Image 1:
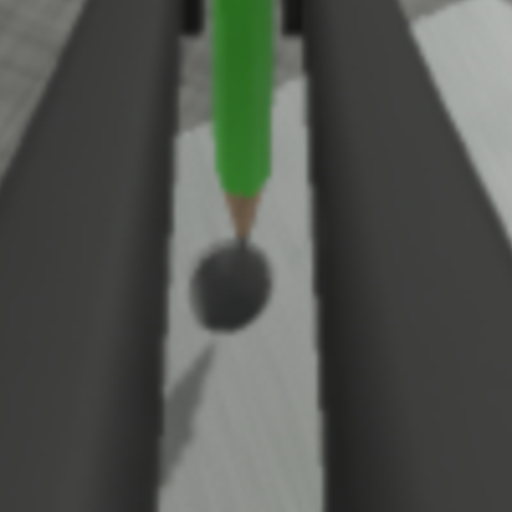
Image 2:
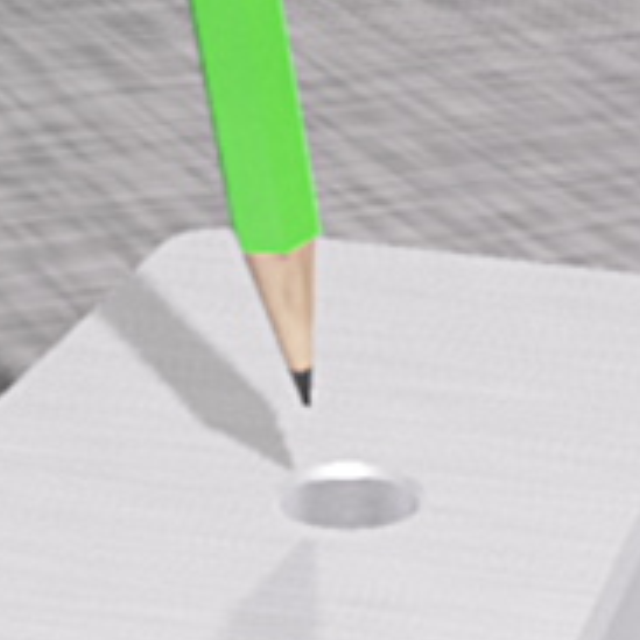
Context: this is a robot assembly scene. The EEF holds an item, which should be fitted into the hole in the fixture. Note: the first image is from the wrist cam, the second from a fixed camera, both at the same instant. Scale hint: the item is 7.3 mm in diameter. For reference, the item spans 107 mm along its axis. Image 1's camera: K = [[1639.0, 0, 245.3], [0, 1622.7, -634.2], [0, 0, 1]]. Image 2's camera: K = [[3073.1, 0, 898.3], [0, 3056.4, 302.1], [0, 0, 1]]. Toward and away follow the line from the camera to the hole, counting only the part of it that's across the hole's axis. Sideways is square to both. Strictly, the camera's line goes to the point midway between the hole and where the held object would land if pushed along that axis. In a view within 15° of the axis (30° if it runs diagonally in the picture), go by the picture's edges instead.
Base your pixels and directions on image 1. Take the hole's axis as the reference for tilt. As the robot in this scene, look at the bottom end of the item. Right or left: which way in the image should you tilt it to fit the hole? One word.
right
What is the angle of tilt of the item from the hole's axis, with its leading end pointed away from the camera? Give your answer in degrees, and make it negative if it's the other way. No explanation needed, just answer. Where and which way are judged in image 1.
6
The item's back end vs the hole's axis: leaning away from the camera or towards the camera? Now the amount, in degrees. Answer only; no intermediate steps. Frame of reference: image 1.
6° towards
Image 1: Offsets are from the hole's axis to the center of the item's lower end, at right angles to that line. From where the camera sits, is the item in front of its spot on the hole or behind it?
in front
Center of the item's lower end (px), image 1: (242, 247)
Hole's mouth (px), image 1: (227, 285)
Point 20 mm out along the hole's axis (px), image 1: (188, 201)
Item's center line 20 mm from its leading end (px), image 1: (242, 156)
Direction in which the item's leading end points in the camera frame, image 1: [0.00, 0.85, 0.52]
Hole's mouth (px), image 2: (349, 496)
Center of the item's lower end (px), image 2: (307, 405)
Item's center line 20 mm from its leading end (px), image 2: (269, 197)
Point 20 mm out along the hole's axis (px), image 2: (351, 275)
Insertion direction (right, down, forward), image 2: [-0.07, 0.93, 0.36]
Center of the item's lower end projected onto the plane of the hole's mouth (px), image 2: (306, 512)
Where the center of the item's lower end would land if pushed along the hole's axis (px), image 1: (260, 288)
